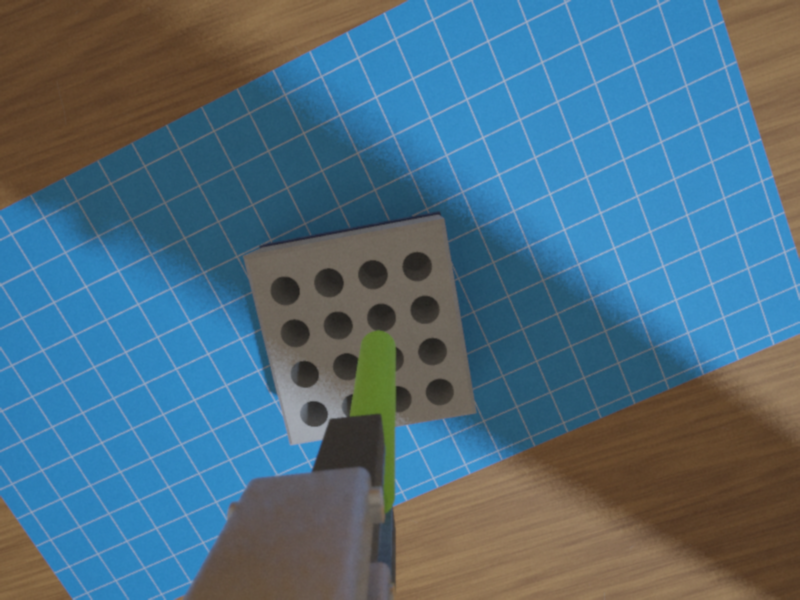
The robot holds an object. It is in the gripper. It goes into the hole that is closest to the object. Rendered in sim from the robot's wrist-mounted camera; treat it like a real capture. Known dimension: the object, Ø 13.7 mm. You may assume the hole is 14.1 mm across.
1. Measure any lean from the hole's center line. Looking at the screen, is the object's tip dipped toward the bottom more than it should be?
No

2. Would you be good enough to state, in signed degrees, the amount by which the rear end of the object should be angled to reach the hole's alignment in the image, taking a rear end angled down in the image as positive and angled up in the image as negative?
-7°

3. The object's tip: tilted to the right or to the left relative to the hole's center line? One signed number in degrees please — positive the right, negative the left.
0

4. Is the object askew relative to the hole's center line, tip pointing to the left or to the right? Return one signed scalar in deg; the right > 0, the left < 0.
0

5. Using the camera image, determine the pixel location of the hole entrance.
(381, 317)

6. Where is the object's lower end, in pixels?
(378, 344)

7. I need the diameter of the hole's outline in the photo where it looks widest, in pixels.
29 px

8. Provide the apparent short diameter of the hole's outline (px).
28 px

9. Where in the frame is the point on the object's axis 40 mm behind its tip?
(374, 394)

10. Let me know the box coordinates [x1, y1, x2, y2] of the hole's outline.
[366, 303, 396, 331]

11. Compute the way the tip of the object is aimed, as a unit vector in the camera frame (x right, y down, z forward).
[-0.01, -0.32, 0.95]

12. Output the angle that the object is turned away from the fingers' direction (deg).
7°

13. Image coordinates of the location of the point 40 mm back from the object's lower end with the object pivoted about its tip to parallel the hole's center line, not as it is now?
(373, 381)

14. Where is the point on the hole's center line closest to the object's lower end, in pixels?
(377, 345)

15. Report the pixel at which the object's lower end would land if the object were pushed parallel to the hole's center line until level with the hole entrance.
(381, 317)
